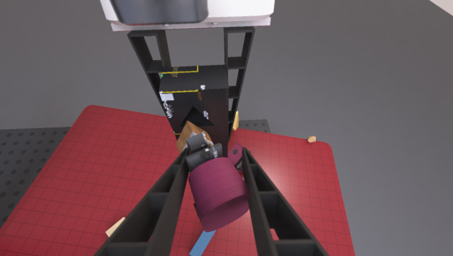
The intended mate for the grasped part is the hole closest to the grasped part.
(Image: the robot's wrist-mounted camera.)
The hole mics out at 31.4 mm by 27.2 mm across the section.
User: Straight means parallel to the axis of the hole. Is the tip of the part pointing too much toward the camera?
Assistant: No
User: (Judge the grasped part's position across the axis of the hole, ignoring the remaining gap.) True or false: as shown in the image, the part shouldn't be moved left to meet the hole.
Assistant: True
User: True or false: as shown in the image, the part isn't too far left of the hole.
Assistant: False
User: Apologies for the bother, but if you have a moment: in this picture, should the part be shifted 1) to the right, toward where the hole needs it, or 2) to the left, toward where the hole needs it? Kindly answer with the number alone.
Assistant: 1
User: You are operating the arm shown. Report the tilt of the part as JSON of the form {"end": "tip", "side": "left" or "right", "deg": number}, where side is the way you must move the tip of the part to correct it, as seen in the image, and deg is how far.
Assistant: {"end": "tip", "side": "right", "deg": 21}
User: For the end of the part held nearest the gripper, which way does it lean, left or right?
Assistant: right
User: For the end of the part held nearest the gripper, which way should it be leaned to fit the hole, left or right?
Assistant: left
